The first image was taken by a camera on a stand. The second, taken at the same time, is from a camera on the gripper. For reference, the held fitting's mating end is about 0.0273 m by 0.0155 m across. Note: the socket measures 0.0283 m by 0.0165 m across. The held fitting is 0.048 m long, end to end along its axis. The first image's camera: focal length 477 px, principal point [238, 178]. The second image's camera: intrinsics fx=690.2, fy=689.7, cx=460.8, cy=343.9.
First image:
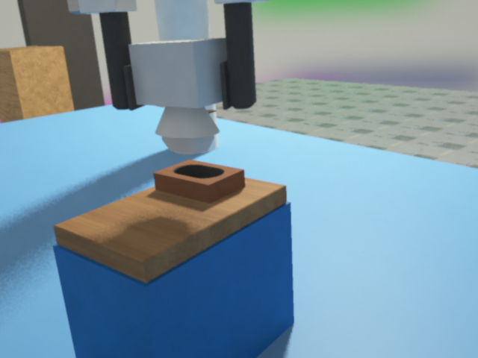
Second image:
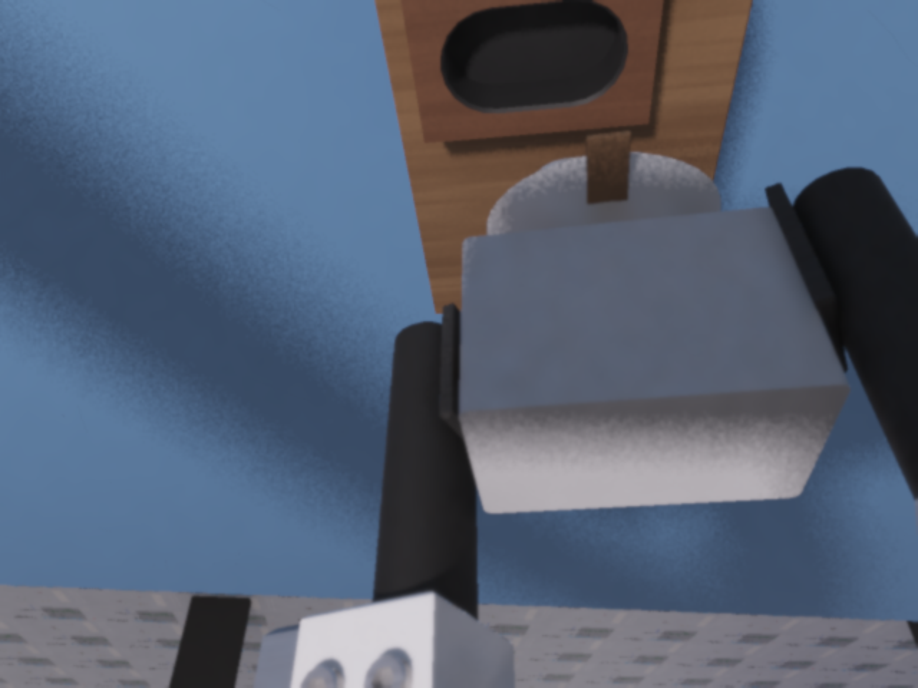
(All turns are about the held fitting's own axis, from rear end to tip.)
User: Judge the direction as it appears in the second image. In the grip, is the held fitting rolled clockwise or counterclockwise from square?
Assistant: clockwise
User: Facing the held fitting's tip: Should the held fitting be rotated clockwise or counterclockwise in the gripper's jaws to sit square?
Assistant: clockwise
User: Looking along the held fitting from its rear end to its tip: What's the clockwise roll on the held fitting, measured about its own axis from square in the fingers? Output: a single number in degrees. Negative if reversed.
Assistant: 20
